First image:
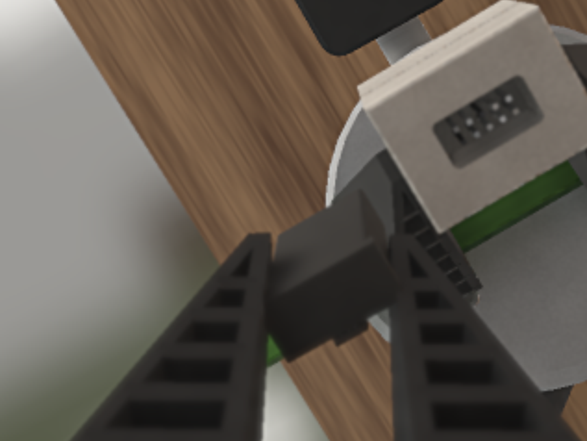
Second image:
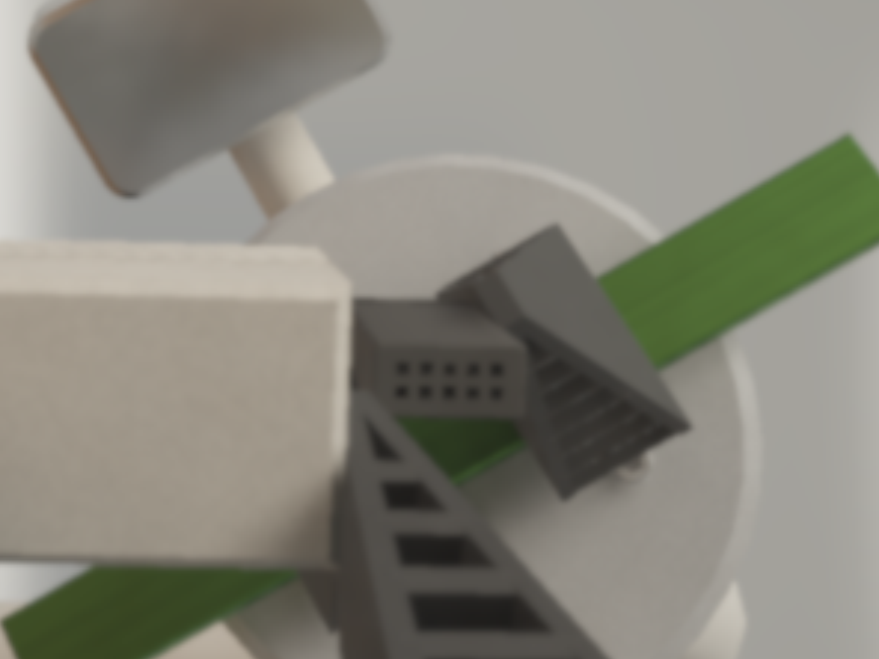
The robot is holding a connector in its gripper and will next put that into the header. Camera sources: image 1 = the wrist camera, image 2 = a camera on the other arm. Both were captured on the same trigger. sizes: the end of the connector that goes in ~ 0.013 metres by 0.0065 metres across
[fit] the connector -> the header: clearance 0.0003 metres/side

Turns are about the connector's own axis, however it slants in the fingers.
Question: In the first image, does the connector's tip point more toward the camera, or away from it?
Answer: away
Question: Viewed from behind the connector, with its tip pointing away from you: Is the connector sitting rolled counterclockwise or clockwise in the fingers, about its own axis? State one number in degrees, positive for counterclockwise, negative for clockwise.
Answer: 31
